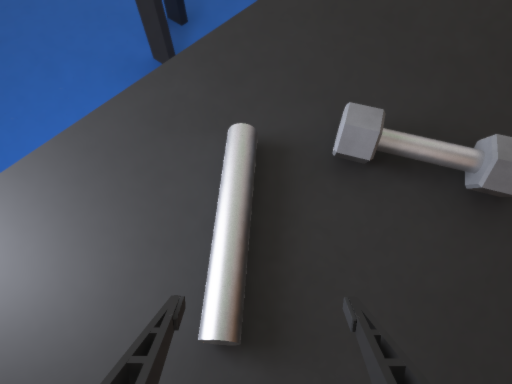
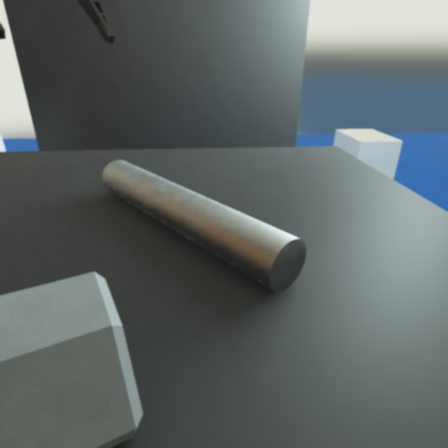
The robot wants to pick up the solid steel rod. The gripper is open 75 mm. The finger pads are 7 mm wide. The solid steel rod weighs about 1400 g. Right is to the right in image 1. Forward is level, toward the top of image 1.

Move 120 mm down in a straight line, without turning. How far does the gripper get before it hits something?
About 101 mm
